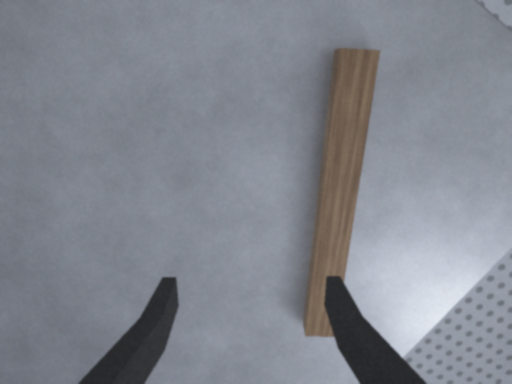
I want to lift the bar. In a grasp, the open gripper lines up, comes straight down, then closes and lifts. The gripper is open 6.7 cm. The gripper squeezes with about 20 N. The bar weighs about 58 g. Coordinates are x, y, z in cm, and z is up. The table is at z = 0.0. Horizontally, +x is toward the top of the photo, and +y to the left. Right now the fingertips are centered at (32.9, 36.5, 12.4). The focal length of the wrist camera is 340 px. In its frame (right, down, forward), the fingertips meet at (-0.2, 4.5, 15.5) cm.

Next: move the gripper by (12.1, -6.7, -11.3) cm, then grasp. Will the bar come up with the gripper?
No

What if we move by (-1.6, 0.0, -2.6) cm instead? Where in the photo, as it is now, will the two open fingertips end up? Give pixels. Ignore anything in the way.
(189, 287) and (313, 286)

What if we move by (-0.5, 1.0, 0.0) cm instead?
(157, 301) and (303, 300)

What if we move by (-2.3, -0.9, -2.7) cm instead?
(207, 298) and (328, 297)

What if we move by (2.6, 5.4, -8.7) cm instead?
(120, 180) and (220, 180)
